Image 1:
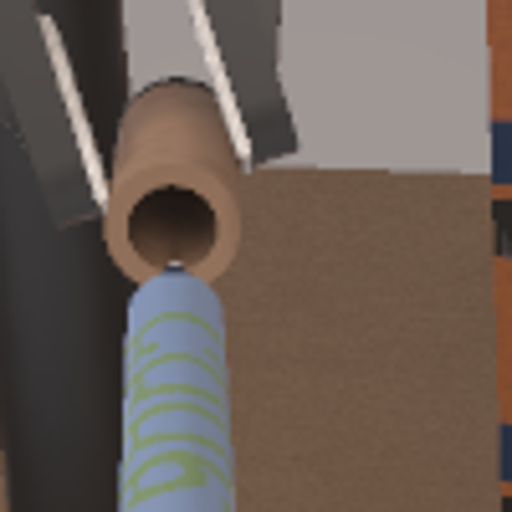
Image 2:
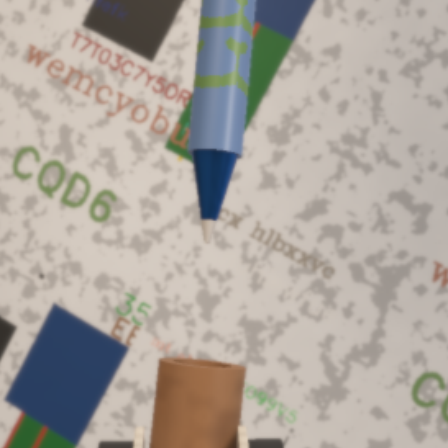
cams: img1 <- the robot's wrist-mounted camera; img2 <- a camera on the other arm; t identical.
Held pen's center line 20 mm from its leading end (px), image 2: x=220, y=92
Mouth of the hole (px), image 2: x=202, y=363
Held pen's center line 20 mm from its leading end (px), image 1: x=176, y=360
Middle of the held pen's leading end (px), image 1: x=174, y=264
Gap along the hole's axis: 16 mm
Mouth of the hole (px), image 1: x=172, y=228
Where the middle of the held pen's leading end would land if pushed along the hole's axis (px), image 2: x=194, y=363
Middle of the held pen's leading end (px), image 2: x=206, y=243
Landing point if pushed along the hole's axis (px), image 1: x=178, y=204

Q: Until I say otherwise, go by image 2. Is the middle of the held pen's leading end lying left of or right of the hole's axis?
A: Left

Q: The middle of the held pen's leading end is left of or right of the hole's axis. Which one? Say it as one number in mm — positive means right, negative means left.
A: -1
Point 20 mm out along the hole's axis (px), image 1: x=167, y=308
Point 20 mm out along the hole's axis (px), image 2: x=218, y=214

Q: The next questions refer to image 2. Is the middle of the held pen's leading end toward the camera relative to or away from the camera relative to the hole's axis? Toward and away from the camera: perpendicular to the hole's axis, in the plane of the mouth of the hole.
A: Toward

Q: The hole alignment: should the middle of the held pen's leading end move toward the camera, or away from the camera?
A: Away

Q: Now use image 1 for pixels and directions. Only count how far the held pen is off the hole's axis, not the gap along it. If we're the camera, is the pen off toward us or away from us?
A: toward us
